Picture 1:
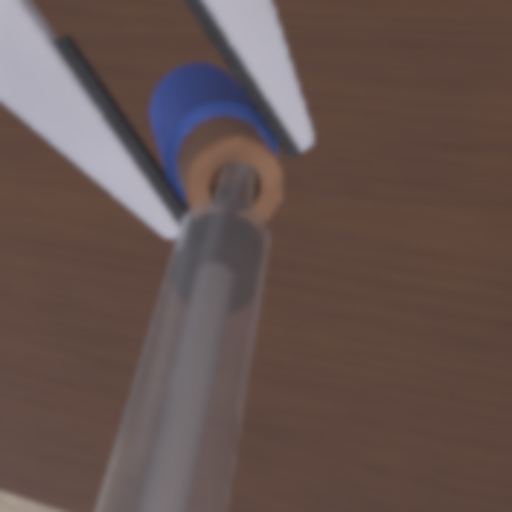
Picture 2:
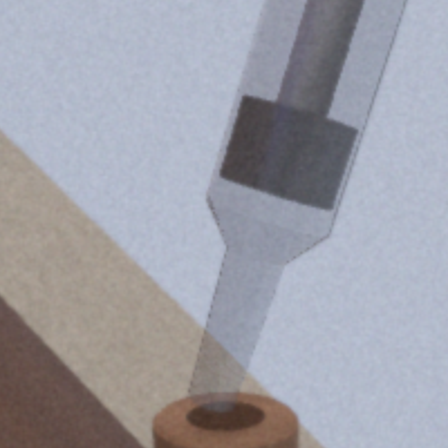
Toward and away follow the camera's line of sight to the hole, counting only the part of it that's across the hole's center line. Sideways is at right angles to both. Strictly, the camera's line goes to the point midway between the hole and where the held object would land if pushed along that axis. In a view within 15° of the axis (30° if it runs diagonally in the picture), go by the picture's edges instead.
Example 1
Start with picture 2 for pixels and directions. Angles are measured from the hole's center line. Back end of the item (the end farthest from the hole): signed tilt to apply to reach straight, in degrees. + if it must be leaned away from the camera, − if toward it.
-3°
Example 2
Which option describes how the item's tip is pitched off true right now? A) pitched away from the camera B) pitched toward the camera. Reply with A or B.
B
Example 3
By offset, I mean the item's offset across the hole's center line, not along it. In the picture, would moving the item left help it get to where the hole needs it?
No
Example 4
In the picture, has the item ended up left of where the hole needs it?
Yes
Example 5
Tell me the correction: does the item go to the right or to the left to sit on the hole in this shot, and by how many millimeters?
To the right, 1.2 millimeters
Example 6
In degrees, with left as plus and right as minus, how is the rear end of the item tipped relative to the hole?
-18°
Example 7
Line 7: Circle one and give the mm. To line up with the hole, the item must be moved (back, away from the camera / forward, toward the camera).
Back, away from the camera, 1.6 mm
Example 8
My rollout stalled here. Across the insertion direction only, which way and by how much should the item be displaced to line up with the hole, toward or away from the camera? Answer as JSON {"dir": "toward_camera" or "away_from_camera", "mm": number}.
{"dir": "away_from_camera", "mm": 1.6}
